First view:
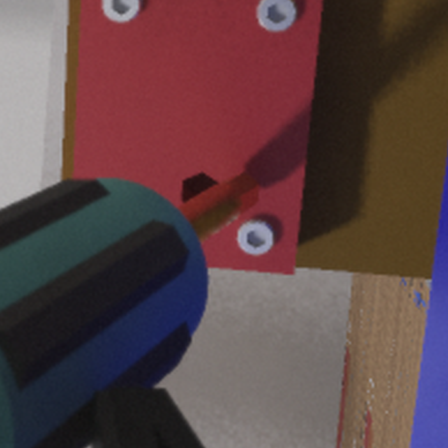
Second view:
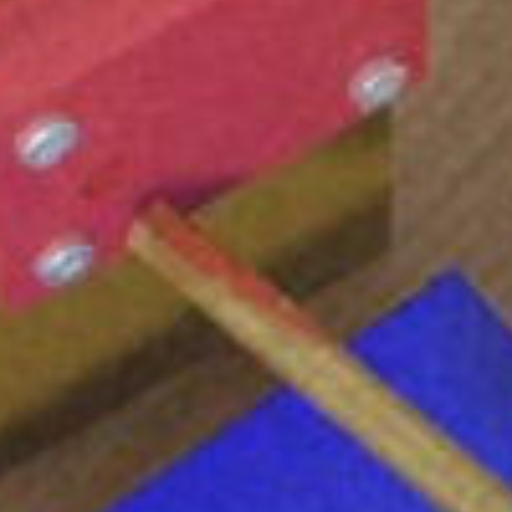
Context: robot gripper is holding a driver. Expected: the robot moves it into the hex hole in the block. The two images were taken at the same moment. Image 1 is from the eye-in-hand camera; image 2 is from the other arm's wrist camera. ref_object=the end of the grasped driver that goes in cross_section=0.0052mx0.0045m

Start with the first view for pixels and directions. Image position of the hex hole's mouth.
[200, 192]
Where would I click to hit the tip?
[242, 190]
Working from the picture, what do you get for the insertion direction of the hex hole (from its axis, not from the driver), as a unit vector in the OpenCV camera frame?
[0.22, -0.37, 0.90]
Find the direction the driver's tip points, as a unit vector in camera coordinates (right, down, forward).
[0.44, -0.20, 0.87]
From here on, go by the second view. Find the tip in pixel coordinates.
[150, 224]
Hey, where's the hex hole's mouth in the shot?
[109, 176]
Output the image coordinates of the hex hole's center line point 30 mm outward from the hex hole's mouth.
[307, 453]
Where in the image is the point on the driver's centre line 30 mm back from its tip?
[381, 422]
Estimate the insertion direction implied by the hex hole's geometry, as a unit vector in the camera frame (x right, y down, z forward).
[-0.53, -0.77, 0.35]
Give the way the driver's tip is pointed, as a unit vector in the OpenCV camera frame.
[-0.62, -0.57, 0.53]
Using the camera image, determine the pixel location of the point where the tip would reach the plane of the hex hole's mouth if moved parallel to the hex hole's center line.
[132, 199]
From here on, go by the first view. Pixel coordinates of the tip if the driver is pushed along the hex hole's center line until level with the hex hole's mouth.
[243, 183]
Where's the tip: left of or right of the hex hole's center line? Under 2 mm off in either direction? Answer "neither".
right
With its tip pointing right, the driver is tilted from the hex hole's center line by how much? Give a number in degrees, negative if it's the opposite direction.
14
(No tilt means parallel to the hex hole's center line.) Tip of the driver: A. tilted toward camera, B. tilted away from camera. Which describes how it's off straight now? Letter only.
B
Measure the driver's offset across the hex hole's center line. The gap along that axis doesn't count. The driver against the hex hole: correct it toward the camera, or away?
away
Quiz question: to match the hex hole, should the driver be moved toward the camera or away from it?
Away from it
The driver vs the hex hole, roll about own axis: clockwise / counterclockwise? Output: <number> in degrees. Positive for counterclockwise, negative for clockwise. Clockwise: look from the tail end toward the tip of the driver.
0
